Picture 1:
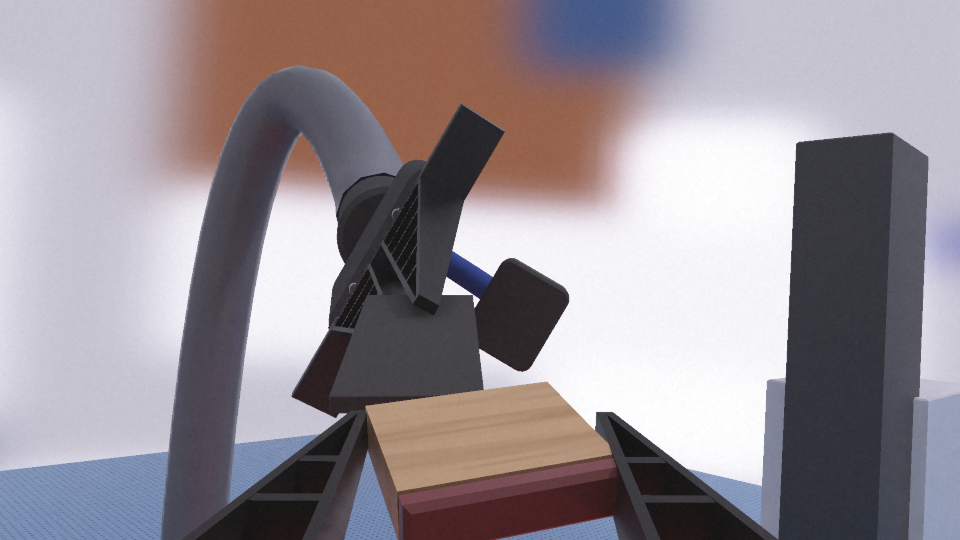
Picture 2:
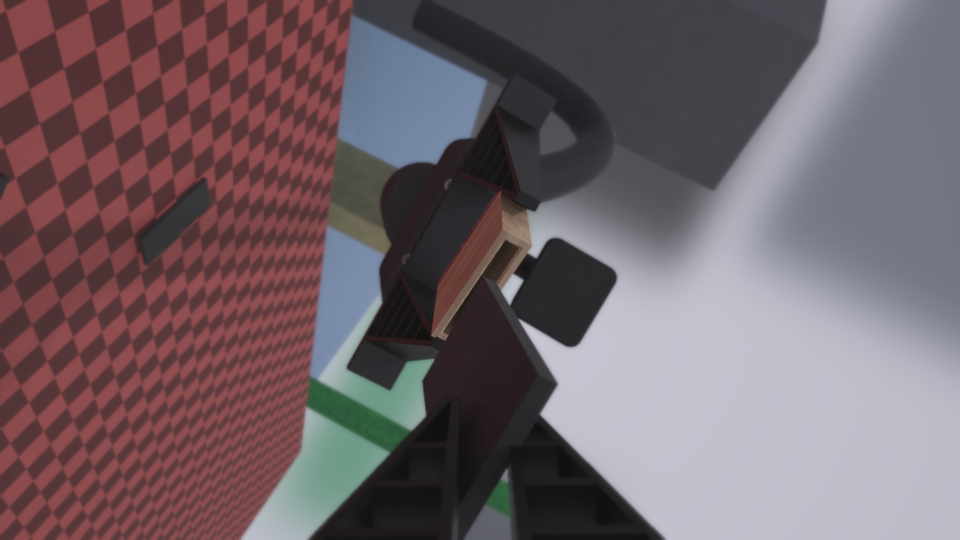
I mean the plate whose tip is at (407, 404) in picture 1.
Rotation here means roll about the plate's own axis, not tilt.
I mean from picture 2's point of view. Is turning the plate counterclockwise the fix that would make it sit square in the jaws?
Yes
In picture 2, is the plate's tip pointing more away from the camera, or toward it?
Away
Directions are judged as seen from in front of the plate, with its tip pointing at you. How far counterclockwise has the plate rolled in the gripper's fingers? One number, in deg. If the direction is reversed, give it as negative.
31
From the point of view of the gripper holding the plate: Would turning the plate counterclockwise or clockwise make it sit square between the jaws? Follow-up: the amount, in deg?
Counterclockwise, 31°
